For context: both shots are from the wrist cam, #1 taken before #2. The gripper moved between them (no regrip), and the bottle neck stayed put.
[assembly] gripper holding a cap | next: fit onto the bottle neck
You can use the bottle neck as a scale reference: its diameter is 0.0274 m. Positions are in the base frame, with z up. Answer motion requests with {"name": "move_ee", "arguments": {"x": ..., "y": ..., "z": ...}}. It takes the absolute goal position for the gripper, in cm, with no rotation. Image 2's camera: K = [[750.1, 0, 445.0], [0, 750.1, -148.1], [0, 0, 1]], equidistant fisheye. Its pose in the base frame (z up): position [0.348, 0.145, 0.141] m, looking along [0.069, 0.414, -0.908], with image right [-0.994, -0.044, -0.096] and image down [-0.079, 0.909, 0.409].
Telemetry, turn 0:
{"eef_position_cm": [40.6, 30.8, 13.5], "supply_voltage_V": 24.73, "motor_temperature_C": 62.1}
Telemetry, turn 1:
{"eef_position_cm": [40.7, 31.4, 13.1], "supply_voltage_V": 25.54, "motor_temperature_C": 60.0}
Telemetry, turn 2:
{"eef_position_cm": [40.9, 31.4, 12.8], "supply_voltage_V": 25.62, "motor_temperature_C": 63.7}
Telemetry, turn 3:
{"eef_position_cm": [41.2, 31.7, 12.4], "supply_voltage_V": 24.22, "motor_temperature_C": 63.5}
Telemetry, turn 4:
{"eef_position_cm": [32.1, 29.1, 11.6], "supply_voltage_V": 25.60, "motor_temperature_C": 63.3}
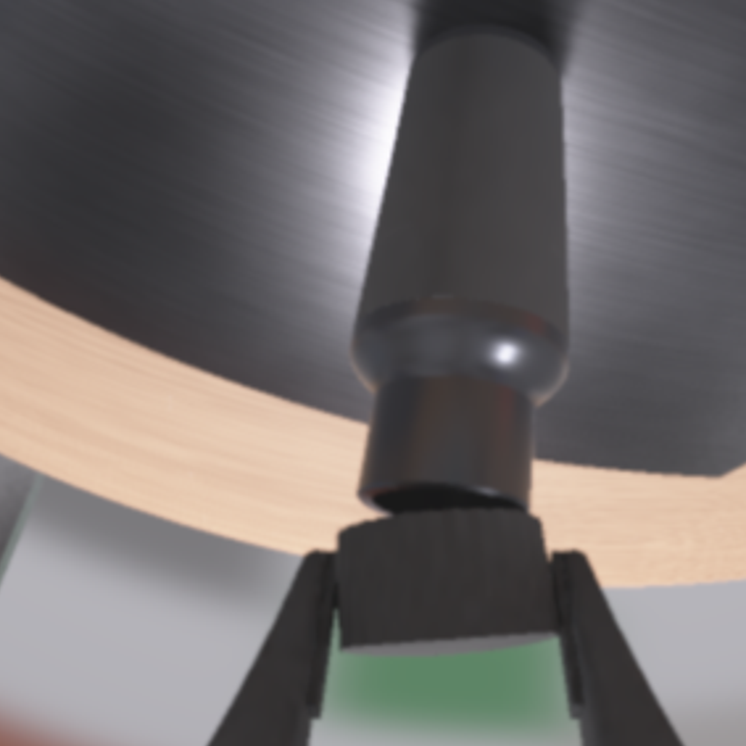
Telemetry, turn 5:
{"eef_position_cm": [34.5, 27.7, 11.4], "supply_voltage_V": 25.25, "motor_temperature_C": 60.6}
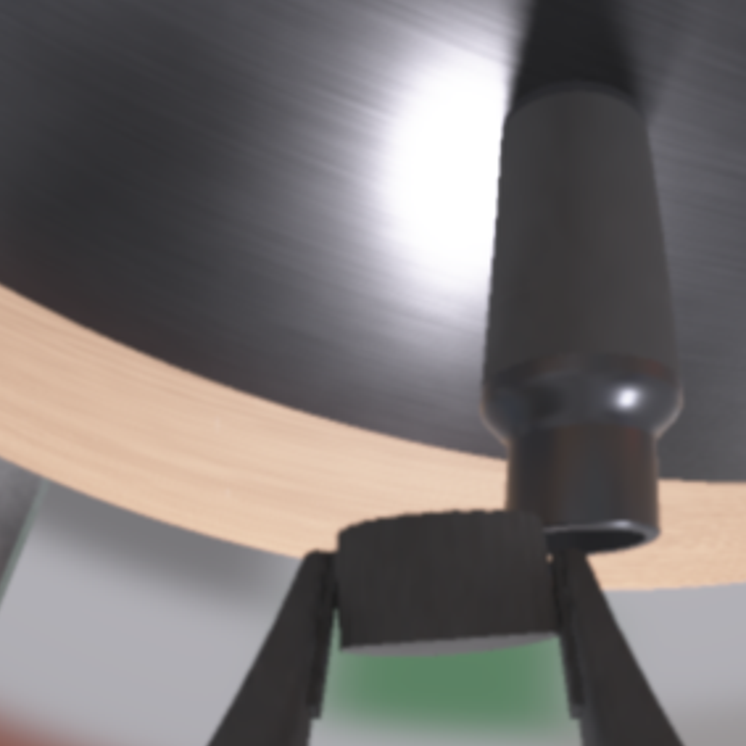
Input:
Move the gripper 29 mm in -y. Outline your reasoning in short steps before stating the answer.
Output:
Now at [34.5, 27.7, 11.4]
Move by [0.0, -2.9, 0.0]
x: 34.5 + 0.0 = 34.5
y: 27.7 - 2.9 = 24.8
z: 11.4 + 0.0 = 11.4
Final answer: {"name": "move_ee", "arguments": {"x": 34.5, "y": 24.8, "z": 11.4}}

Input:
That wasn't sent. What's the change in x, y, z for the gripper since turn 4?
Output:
[2.4, -1.4, -0.2]
